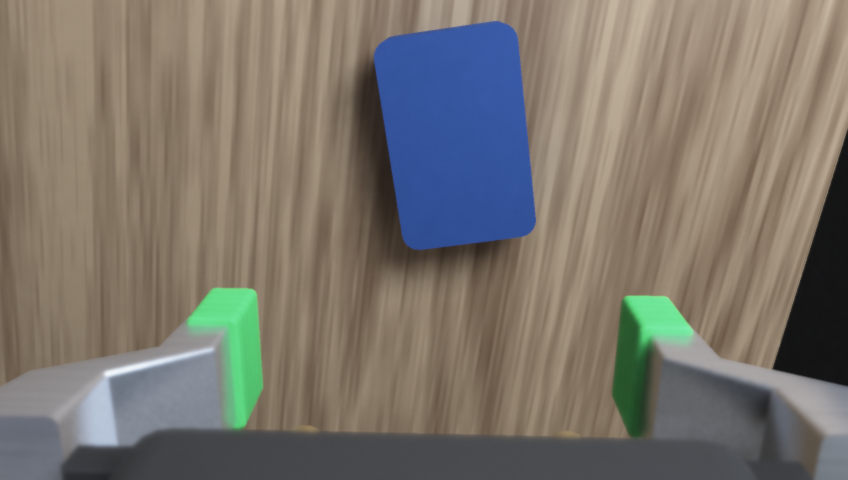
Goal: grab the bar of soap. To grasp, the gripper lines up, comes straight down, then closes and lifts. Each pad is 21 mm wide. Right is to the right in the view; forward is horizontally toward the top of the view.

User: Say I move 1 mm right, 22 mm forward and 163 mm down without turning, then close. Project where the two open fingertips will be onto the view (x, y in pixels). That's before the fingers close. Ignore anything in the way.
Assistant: [352, 118] and [533, 120]

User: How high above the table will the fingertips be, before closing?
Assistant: 9 mm

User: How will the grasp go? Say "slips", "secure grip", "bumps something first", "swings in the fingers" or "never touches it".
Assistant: secure grip
